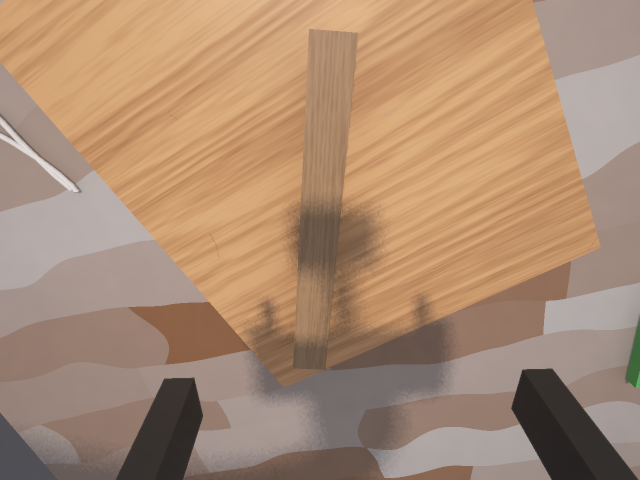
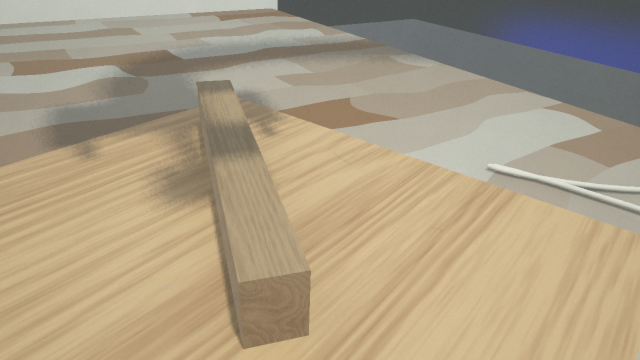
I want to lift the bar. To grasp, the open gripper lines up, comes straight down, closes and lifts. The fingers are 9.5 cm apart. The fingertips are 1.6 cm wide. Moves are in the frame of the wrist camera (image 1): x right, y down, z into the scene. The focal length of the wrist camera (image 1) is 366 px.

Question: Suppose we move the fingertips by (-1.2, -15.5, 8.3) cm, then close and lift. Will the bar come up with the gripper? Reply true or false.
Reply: true
